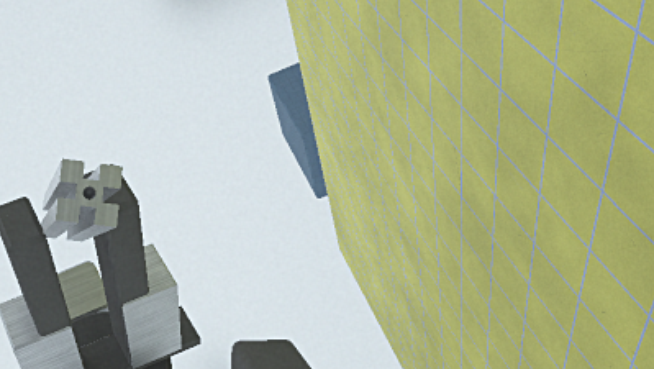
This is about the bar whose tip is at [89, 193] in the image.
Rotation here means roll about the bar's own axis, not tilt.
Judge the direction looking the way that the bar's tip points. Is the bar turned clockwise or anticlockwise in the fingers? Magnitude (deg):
Anticlockwise, 28°
